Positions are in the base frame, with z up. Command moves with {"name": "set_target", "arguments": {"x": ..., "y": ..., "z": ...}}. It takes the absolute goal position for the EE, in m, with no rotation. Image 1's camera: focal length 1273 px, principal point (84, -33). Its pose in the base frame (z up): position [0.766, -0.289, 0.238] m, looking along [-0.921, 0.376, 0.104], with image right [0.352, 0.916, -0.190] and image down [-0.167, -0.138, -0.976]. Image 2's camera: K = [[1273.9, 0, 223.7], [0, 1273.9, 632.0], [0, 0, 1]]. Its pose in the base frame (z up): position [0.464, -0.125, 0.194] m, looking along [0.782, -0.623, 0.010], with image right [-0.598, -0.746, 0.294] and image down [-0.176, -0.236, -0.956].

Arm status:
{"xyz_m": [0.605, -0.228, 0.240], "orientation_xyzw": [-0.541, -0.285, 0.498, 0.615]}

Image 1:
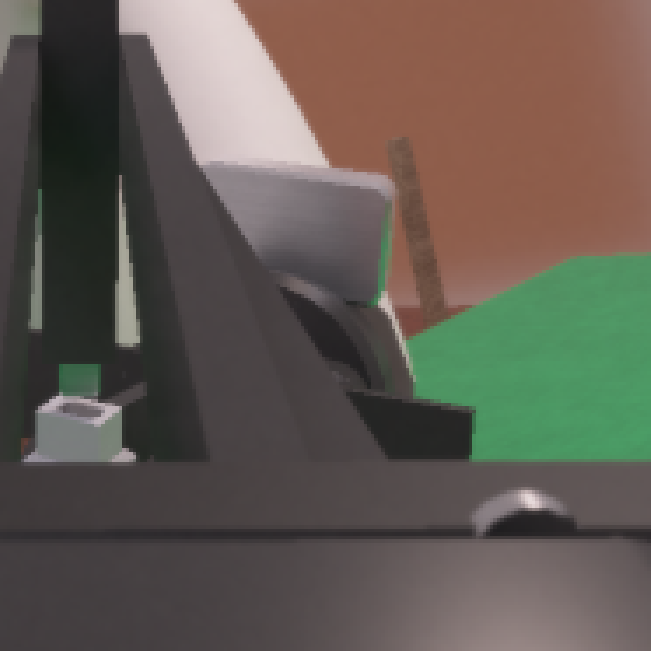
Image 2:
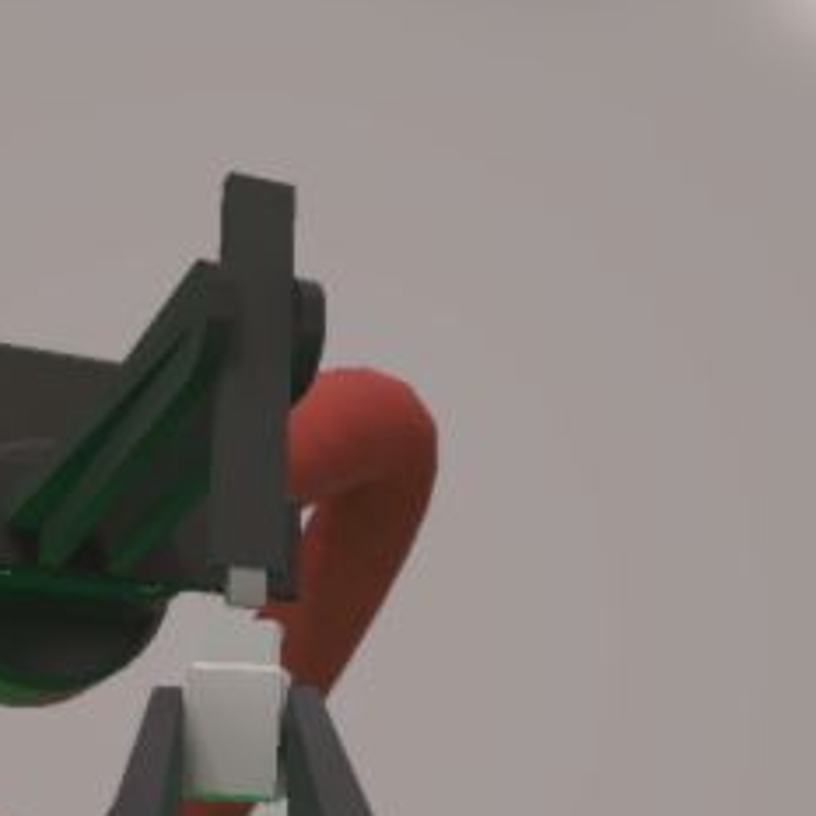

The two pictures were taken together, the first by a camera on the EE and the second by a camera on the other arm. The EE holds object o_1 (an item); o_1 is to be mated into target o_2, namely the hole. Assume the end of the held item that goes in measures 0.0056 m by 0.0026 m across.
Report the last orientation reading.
[-0.541, -0.285, 0.498, 0.615]
